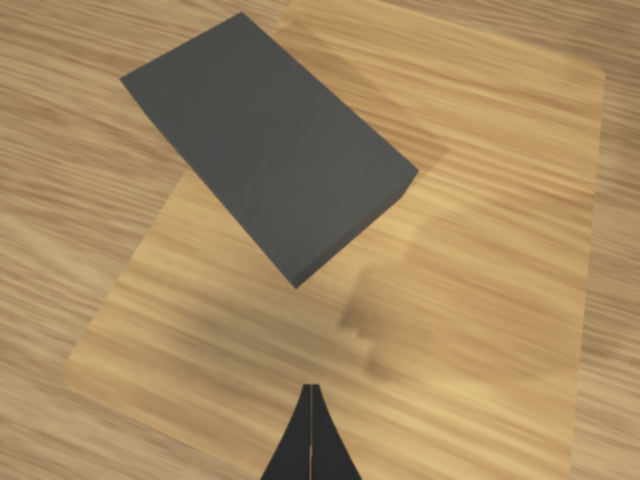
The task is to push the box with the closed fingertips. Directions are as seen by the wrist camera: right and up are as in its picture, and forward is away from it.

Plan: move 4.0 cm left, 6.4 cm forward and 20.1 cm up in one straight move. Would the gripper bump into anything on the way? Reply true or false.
true
